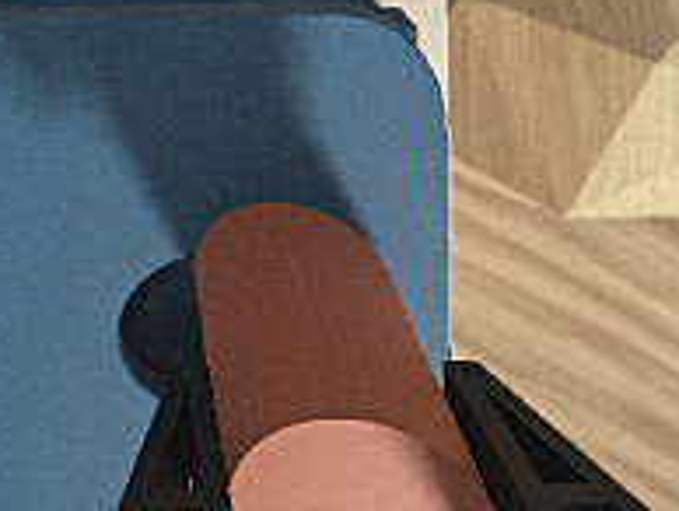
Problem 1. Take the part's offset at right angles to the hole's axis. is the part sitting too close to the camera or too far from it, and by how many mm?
too close to the camera, 4 mm

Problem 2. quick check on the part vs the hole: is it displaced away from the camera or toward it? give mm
toward the camera, 4 mm

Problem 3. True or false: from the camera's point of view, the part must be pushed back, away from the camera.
True

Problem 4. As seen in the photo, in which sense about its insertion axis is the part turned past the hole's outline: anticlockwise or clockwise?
clockwise

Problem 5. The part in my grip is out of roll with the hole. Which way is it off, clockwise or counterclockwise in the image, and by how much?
Clockwise, by 24°.

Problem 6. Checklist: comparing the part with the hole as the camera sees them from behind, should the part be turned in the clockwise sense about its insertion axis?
No

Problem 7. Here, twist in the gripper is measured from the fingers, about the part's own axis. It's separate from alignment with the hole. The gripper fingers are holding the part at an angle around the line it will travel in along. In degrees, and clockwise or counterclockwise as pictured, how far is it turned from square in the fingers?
24 degrees, clockwise

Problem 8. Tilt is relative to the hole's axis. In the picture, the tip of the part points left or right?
right

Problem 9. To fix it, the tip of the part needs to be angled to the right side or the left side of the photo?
It needs to be angled to the left side.

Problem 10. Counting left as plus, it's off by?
-9 mm
